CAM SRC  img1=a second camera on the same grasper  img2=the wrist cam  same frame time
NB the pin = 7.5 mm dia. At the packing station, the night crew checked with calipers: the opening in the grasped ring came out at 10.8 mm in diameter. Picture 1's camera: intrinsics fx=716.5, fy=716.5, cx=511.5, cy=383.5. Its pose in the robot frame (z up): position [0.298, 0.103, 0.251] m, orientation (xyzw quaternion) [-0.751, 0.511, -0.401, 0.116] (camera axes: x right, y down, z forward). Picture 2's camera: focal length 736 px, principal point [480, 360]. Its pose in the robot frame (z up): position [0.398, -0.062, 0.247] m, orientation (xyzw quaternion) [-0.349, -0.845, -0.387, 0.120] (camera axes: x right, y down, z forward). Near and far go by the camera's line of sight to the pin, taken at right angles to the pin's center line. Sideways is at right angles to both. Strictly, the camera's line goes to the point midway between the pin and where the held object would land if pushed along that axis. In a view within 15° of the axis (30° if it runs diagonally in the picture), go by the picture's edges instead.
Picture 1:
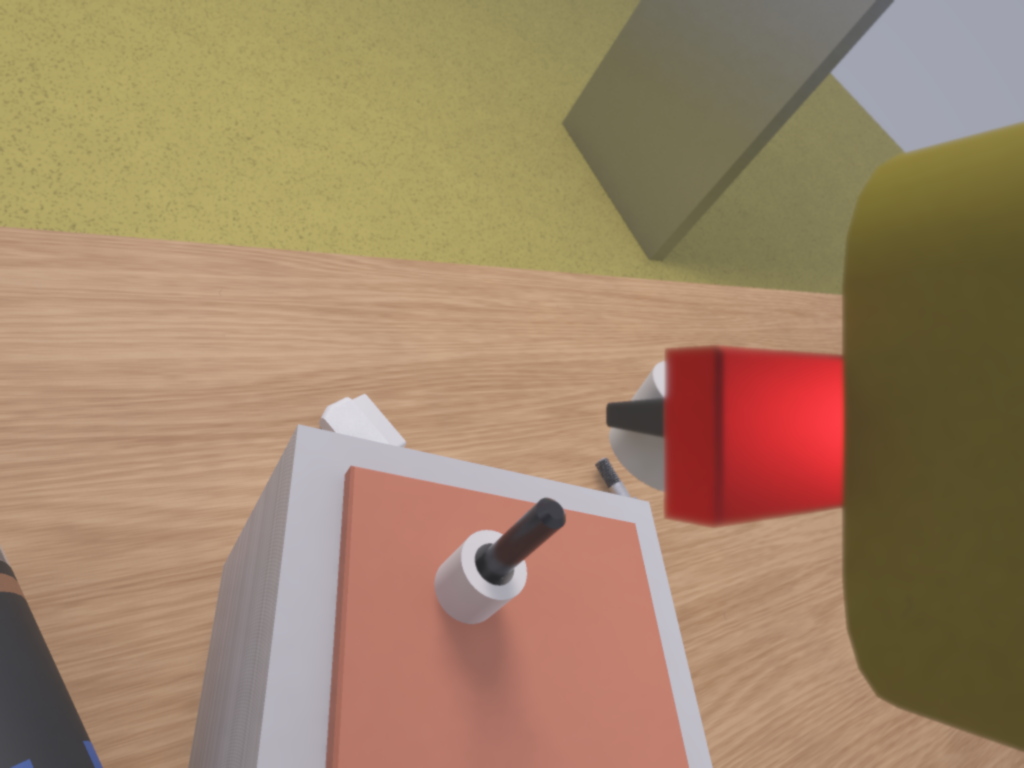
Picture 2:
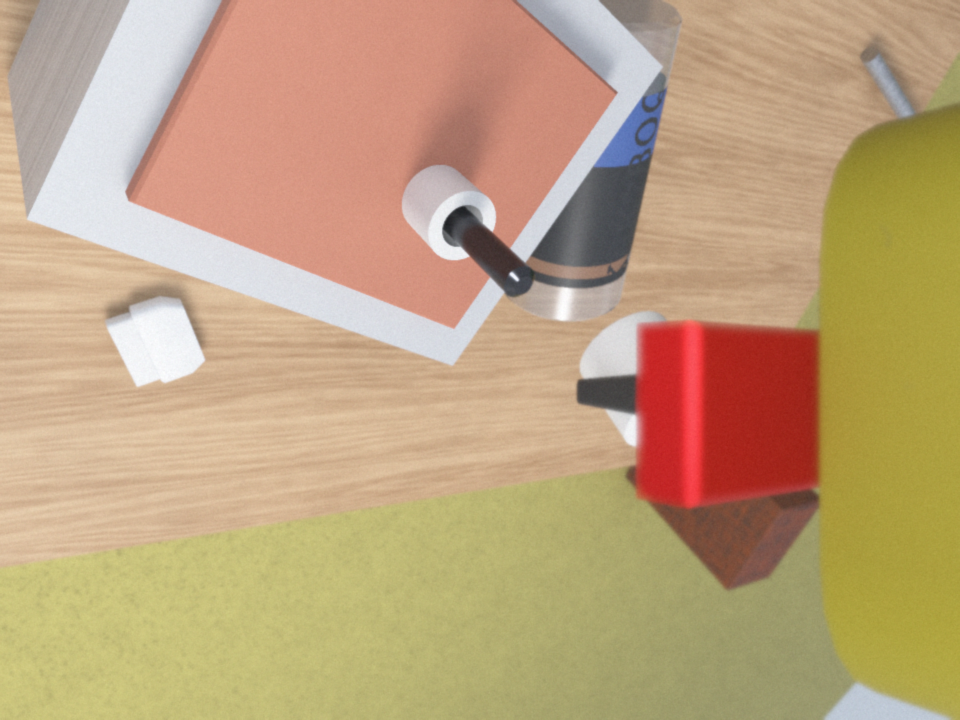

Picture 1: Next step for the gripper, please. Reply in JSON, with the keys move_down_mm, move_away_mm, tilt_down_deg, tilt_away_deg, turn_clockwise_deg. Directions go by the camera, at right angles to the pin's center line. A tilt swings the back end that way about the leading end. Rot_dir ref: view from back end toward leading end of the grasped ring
{"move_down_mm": -4.4, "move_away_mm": 2.4, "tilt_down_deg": 9, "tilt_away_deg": -4, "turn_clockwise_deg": 0}
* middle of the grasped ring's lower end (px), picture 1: [651, 456]
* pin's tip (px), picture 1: [555, 509]
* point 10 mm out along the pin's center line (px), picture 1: [580, 486]
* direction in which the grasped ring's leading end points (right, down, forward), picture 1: [-0.41, 0.72, 0.56]
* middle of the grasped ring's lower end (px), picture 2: [622, 347]
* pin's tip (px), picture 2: [523, 285]
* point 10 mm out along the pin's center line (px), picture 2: [549, 311]
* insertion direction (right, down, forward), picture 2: [-0.47, -0.57, 0.67]
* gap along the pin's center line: 3.02 cm
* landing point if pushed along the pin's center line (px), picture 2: [533, 264]
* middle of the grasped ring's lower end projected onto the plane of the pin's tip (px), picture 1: [562, 531]
